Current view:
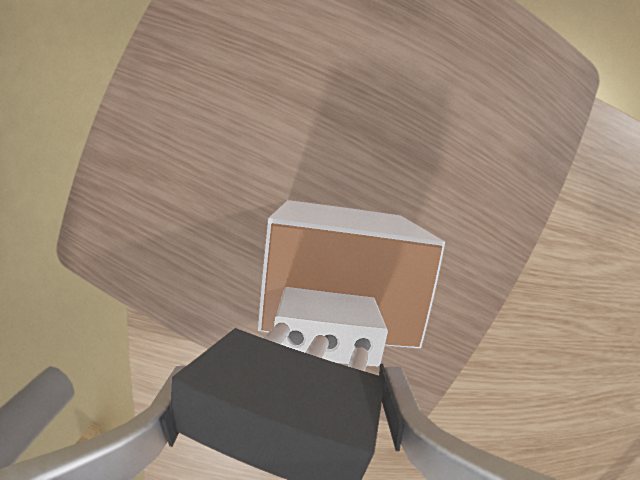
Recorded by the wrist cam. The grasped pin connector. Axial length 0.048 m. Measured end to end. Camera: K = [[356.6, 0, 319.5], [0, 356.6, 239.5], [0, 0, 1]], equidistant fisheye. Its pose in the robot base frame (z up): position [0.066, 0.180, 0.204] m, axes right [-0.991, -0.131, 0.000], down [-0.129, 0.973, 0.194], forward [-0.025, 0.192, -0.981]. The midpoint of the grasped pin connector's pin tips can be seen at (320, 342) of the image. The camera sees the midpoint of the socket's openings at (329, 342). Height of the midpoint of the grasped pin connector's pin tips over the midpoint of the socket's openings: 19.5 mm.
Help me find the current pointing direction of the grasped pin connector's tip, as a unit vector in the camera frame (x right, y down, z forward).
[0.22, -0.12, 0.97]
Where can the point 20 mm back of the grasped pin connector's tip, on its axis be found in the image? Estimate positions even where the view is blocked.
(302, 374)
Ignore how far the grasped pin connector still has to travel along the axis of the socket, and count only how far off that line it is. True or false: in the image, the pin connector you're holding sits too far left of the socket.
True
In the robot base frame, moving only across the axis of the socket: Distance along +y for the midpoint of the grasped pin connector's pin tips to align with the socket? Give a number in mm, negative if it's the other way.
9.9
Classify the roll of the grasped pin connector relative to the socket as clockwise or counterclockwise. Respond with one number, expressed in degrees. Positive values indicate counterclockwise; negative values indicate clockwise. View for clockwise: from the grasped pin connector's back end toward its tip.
-6
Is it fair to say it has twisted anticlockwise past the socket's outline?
No
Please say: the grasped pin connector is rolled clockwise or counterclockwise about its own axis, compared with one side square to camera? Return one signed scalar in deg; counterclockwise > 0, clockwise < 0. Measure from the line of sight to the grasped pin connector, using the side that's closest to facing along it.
13
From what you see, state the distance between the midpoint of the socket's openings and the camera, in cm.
12.7 cm
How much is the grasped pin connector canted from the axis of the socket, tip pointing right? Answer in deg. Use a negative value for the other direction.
13
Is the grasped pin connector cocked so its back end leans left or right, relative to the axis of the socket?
Left
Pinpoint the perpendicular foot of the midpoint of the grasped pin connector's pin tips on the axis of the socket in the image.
(330, 372)
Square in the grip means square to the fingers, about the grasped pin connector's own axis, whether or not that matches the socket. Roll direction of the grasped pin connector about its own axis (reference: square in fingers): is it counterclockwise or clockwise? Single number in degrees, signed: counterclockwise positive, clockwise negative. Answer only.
-15
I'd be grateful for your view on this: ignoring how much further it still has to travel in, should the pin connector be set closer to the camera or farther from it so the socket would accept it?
farther
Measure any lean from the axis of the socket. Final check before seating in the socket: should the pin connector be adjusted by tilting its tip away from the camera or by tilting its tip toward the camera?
It should be adjusted by tilting its tip 5° toward the camera.
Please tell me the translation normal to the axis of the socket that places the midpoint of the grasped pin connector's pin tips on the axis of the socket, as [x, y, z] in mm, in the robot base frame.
[-4.4, 9.9, 0.0]
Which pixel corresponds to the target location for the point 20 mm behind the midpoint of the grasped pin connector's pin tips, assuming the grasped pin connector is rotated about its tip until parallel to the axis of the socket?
(321, 380)
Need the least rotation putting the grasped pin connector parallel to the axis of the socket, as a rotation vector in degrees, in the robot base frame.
[-2, -13, 0]
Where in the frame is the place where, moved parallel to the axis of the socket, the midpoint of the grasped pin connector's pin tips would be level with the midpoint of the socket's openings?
(320, 316)
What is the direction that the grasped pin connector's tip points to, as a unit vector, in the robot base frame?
[-0.23, 0.04, -0.97]
